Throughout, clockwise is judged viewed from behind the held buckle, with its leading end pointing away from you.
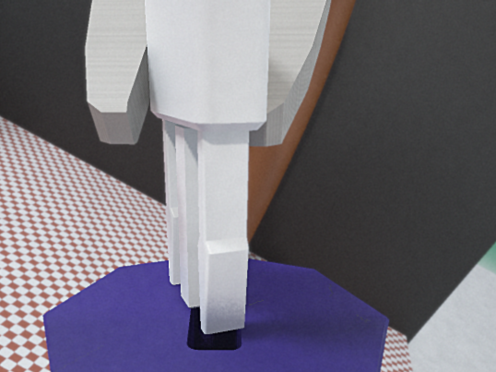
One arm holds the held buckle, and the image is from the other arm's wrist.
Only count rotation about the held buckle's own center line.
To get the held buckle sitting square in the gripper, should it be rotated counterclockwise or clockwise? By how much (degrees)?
clockwise, 26°
